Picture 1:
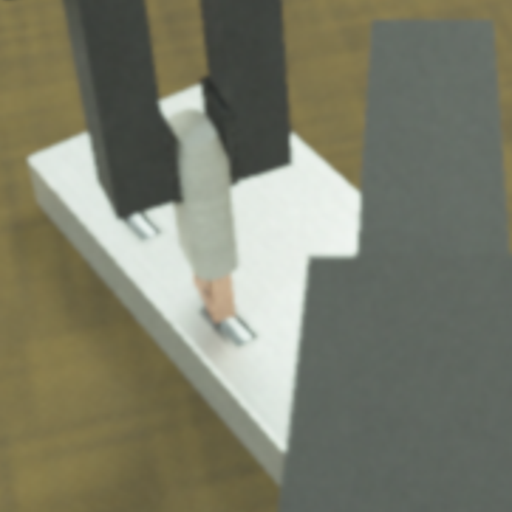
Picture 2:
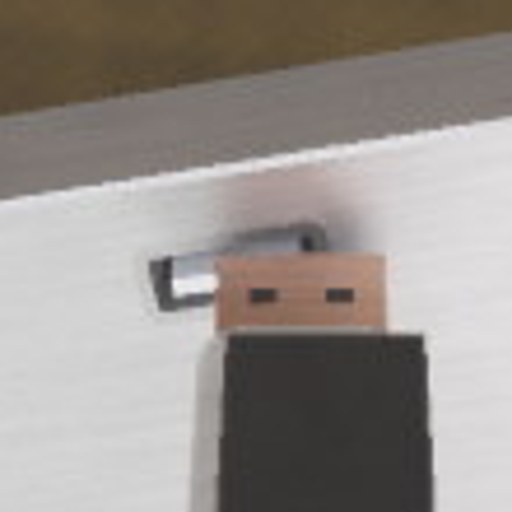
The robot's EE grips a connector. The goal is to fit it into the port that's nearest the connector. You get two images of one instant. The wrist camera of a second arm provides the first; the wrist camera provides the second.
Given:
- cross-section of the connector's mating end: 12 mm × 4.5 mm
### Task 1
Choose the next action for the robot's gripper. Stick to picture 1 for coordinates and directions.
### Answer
Roll the connector 10.4 deg counterclockwise, as seen from its back end. Shift the connector 2.5 mm right and 4.4 mm closer to the camera. Then push it straight in.
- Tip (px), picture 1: (214, 300)
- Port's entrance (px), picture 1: (231, 323)
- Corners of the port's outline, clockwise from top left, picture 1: (203, 310), (224, 300), (258, 337), (237, 348)
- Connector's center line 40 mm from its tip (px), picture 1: (194, 140)
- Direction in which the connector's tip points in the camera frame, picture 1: [-0.01, 0.74, 0.67]
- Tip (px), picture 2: (301, 279)
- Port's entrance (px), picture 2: (234, 273)
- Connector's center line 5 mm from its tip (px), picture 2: (301, 317)
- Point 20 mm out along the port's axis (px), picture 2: (227, 435)
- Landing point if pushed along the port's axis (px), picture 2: (301, 260)
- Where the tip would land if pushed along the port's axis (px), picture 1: (216, 309)
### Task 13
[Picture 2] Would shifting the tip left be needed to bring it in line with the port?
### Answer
Yes
